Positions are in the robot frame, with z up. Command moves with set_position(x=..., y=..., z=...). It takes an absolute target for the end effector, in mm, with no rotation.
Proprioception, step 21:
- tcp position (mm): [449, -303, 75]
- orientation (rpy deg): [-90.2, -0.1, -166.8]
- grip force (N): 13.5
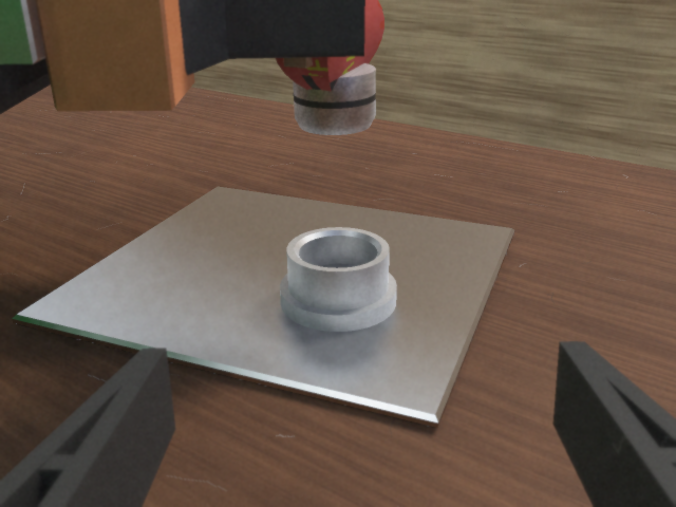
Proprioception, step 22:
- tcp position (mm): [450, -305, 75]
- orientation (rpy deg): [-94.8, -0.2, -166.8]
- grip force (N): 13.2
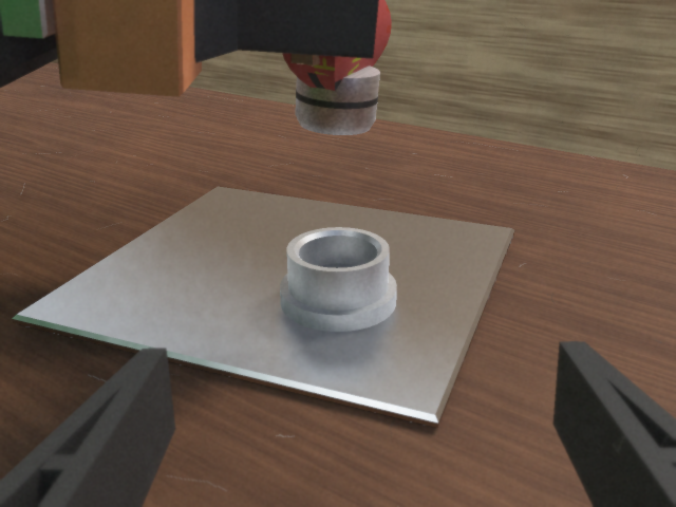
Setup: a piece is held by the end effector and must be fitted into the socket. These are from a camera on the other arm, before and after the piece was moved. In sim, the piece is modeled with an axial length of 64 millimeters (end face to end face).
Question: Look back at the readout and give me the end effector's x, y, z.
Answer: [450, -305, 75]
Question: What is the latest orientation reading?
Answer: [-94.8, -0.2, -166.8]
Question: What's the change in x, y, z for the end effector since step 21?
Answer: [1, -2, 0]
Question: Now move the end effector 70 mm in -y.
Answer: set_position(x=450, y=-375, z=75)
